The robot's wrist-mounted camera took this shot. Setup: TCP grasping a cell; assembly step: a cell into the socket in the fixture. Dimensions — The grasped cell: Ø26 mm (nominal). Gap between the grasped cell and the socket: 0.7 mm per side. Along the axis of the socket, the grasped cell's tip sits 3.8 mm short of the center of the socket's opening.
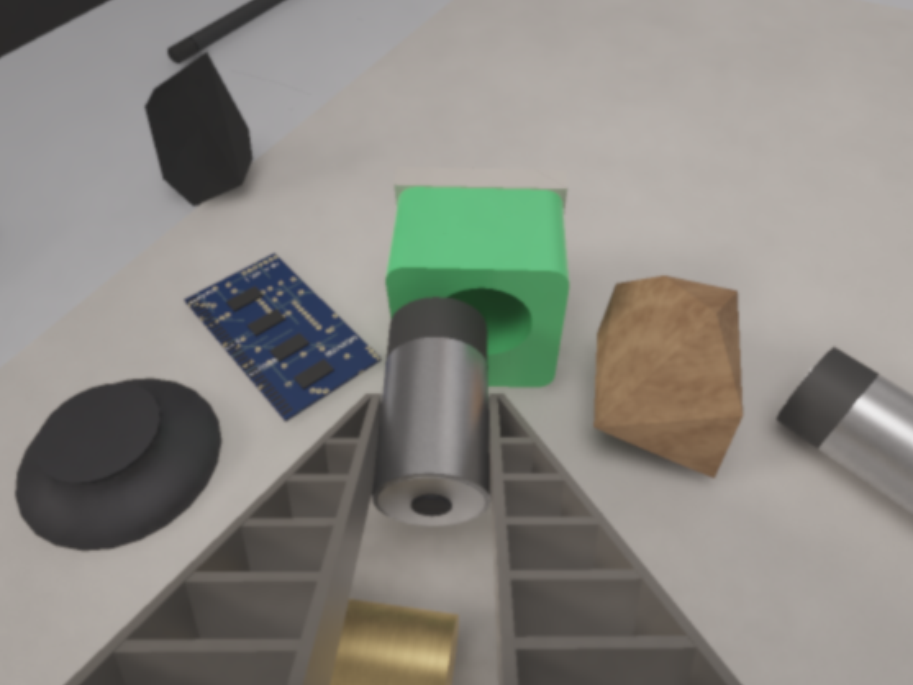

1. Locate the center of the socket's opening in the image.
[482, 323]
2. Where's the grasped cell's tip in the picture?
[438, 329]
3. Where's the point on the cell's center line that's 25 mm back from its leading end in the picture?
[435, 407]
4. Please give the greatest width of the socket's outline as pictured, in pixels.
101
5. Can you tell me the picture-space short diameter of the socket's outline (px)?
66
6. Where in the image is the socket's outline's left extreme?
[431, 320]
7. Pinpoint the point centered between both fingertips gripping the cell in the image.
[435, 415]
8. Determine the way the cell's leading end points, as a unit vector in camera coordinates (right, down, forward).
[-0.01, -0.79, 0.61]
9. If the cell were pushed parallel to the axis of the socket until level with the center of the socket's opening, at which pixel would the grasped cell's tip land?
[439, 319]
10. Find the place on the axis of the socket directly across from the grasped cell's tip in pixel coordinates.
[481, 333]
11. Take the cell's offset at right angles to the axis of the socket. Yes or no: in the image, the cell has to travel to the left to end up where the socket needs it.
No
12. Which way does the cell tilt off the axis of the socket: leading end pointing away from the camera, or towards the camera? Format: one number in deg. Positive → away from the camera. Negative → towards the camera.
0
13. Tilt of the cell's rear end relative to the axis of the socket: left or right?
right
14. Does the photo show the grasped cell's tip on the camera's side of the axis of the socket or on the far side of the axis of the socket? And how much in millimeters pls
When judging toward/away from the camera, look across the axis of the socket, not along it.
0.7 mm to the camera's side
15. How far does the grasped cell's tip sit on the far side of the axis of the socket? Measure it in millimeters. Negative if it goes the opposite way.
-0.7
